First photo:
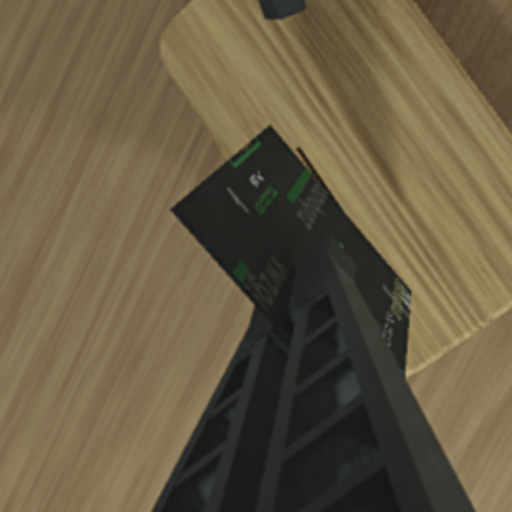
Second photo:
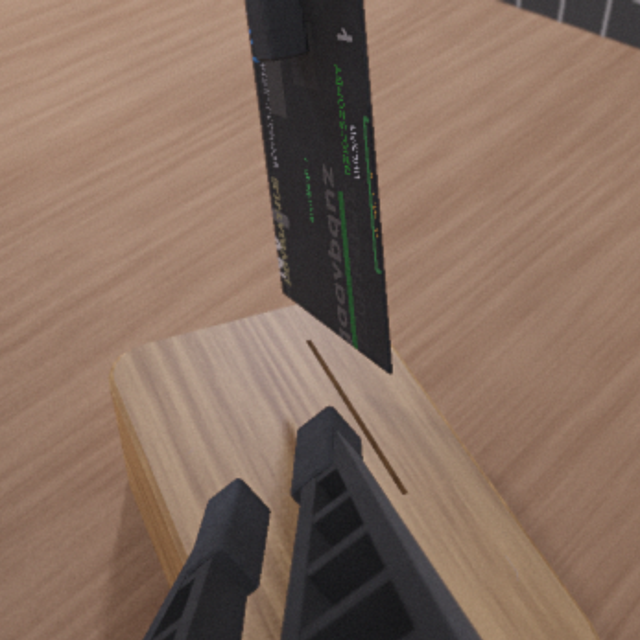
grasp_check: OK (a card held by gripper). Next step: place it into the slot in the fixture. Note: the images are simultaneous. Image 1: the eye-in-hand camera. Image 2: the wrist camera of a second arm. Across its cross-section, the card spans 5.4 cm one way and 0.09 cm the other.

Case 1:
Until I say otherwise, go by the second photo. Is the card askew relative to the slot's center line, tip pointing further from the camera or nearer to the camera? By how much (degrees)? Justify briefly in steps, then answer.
If it were straight, the card would be seen about 50° from end-on
It's seen about 68° from end-on
Its back end leans 68 - 50 = 18° further from the camera, so its tip points nearer to the camera
Final answer: 18 deg nearer
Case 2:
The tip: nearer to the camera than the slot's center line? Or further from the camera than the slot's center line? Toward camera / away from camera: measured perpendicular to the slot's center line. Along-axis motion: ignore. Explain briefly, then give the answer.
The second photo: tip at [332, 330], slot at [353, 411]
The first photo: tip at [341, 210], slot at [351, 226]
Let g be the gap along the axis, d the offset away from the second photo's camera, and s the offset to the right in the second photo
s ≈ -5.1 mm
In the second photo it looks 17.0 mm out along the axis: 0.71 g + 0.7 d + 0.01 s = 17.0
In the first photo it looks -3.8 mm across the axis (down is positive): 0.96 d + 0.27 s = -3.8
Solving: g = 26.5 mm, d = -2.5 mm
Final answer: nearer
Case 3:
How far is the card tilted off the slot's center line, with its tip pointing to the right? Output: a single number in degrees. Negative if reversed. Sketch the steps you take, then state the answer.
Tip at [332, 330]
50 mm back along its center line: [305, 82]
If it were straight, that would be at [335, 110]
The difference has a component of 32.3 px to the left
At about 5.54 px/mm, that's 32.3 / 5.54 = 5.8 mm
Its back end leans asin(5.8 / 50) = 7° that way, so its tip points to the right
Final answer: 7
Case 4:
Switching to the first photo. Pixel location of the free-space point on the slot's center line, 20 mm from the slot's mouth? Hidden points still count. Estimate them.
[330, 224]
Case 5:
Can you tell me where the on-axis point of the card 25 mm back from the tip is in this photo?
[330, 236]
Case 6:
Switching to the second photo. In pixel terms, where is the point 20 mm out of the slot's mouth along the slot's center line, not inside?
[355, 346]
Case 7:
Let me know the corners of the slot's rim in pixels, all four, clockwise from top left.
[306, 343], [312, 341], [406, 490], [400, 492]
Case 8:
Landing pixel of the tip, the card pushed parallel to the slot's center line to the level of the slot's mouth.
[330, 418]
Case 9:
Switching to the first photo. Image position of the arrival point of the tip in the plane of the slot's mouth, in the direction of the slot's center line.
[367, 213]
